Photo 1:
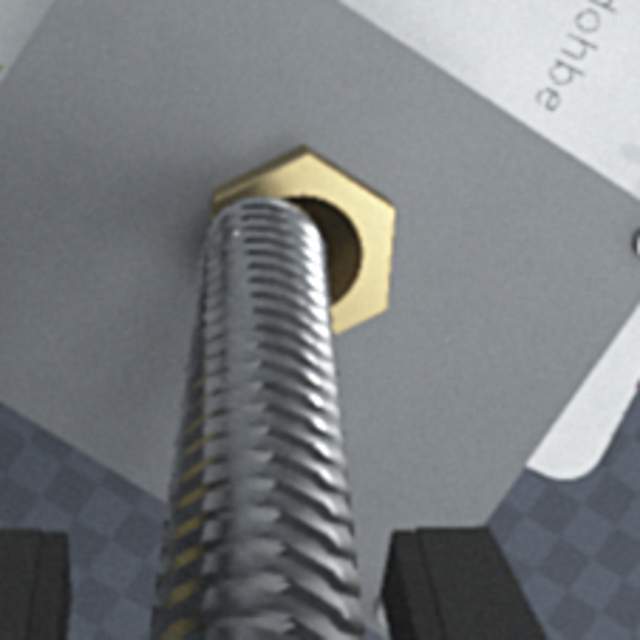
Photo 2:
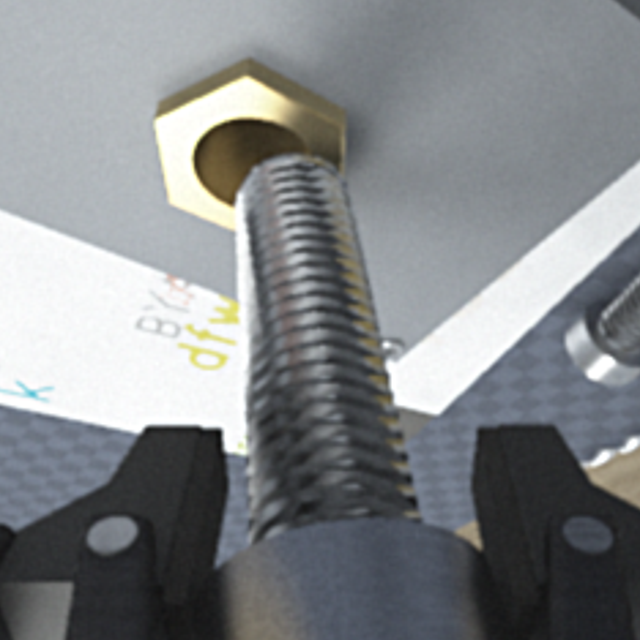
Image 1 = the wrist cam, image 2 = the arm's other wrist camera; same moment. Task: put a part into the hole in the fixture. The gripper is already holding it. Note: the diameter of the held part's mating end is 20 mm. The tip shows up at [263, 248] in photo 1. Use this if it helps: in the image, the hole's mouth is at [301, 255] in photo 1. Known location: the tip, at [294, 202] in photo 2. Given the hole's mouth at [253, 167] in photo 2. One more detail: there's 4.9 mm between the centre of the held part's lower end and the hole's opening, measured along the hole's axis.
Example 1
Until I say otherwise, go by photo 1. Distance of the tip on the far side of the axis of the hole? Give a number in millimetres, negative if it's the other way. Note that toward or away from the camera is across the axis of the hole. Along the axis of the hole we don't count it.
-5
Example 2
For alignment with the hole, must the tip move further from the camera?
yes
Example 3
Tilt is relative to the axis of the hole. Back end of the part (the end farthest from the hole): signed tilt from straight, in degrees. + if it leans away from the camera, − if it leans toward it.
7°
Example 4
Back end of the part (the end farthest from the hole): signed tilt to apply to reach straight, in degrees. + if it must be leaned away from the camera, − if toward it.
-7°
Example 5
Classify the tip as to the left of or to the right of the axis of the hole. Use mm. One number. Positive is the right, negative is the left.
-6
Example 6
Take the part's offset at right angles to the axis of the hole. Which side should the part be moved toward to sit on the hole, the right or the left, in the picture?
right
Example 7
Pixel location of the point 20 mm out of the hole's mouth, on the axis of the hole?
[324, 315]
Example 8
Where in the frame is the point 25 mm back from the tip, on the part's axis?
[261, 356]
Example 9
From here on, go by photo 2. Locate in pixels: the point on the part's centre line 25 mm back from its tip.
[306, 294]
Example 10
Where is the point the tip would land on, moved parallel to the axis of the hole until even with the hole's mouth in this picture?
[295, 182]
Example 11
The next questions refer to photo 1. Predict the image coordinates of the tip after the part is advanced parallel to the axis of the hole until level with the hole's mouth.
[260, 235]
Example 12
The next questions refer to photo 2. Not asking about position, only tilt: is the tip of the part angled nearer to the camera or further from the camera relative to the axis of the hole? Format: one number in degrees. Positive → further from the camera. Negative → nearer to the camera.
+10
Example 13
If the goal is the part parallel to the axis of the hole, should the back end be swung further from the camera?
yes
